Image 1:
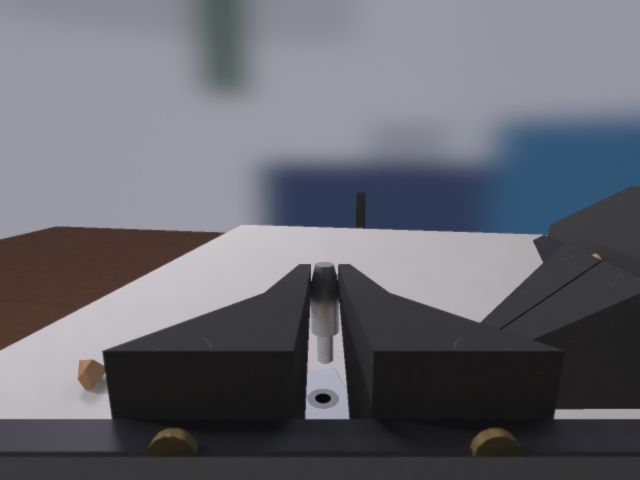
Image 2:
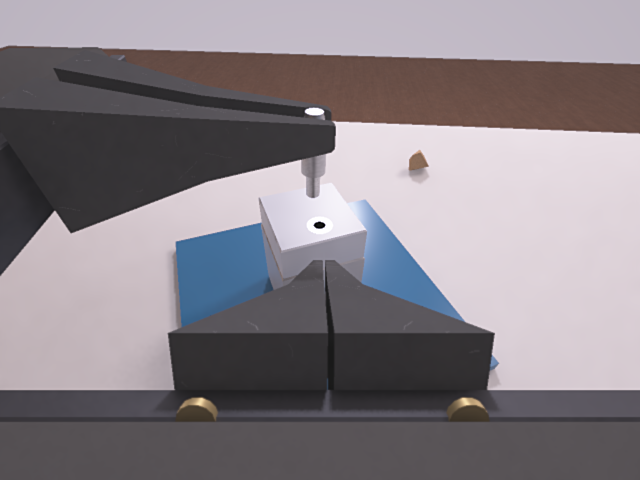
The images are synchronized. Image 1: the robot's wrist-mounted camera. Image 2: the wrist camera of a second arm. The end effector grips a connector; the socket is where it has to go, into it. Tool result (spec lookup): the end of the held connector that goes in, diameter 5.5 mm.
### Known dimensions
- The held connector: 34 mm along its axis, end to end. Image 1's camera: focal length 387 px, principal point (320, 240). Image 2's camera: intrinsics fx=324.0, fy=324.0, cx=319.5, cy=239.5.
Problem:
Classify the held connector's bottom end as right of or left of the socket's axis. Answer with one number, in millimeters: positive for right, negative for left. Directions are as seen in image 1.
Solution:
+0.8

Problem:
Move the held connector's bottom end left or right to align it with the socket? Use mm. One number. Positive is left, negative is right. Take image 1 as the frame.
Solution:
+0.8

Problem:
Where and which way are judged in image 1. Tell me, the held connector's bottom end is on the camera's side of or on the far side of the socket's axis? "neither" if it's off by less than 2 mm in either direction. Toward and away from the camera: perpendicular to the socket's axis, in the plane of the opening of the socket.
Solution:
Camera's side

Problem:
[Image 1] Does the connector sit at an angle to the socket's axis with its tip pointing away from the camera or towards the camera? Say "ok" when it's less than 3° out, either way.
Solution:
ok
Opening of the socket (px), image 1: (323, 398)
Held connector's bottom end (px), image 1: (325, 361)
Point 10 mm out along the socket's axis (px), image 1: (323, 373)
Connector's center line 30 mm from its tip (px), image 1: (324, 275)
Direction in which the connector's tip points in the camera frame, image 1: [0.01, 0.98, 0.21]
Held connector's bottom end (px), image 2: (312, 195)
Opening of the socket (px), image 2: (319, 225)
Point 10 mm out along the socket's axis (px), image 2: (319, 206)
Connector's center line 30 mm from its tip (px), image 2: (314, 122)
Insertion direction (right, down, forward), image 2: [-0.01, 0.74, 0.68]
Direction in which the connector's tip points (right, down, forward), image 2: [-0.03, 0.75, 0.67]
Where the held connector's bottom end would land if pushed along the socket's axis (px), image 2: (313, 226)
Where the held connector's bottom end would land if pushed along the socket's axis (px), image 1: (325, 403)
